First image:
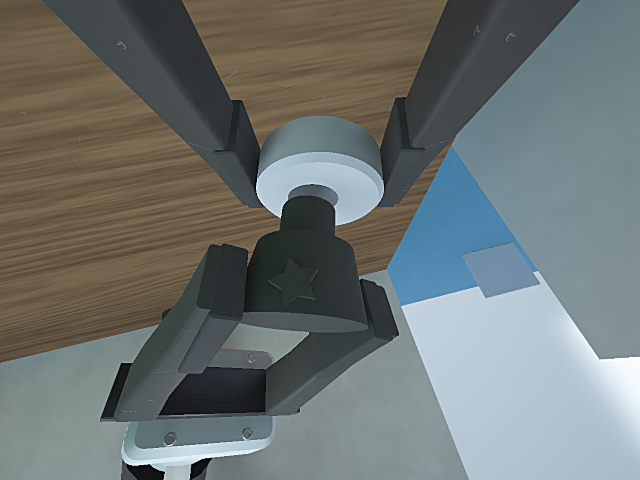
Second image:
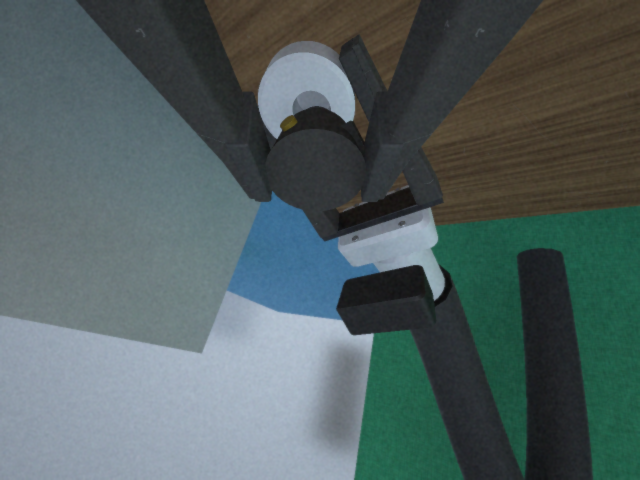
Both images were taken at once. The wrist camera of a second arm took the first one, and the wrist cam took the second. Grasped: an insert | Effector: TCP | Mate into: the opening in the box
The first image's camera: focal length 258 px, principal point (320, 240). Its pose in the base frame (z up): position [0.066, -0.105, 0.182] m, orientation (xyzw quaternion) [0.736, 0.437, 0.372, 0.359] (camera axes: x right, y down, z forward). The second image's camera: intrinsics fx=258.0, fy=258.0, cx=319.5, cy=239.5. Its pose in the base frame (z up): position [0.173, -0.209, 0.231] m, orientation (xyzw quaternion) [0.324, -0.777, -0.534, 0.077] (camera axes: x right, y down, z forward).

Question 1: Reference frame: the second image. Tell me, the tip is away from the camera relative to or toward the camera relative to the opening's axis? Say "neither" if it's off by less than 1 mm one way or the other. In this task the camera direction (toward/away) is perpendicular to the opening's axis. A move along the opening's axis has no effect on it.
Away

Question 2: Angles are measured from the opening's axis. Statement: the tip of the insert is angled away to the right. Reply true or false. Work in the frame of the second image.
false

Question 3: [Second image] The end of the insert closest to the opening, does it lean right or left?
It leans left.
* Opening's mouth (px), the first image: (313, 199)
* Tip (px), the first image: (309, 210)
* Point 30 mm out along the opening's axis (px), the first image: (311, 276)
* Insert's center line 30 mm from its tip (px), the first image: (301, 294)
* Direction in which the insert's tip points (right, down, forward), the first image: [0.06, -0.90, 0.43]
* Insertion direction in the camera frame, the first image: [0.01, -0.92, 0.40]
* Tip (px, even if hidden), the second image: (317, 124)
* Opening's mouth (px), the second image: (311, 111)
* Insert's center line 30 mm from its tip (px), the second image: (316, 162)
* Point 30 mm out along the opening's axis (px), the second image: (305, 146)
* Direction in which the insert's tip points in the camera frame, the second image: [0.01, -0.79, 0.61]
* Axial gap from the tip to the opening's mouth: 7 mm
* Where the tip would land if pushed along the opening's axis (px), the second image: (318, 117)
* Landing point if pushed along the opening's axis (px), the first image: (309, 193)
